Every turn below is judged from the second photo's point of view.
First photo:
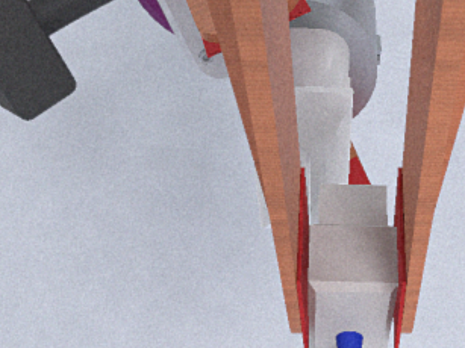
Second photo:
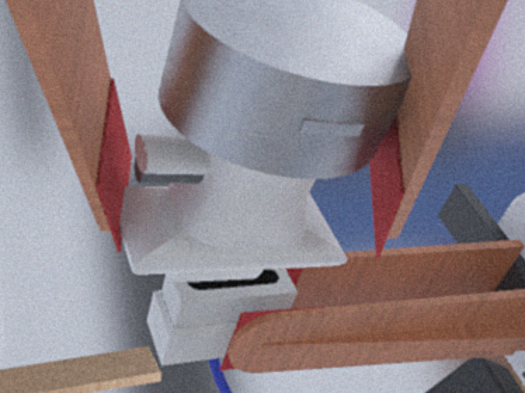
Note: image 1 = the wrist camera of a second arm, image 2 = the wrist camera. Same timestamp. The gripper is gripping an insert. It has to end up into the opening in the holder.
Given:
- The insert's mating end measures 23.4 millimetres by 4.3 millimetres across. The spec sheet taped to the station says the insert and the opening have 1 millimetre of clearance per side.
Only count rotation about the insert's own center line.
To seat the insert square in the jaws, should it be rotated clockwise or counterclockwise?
clockwise
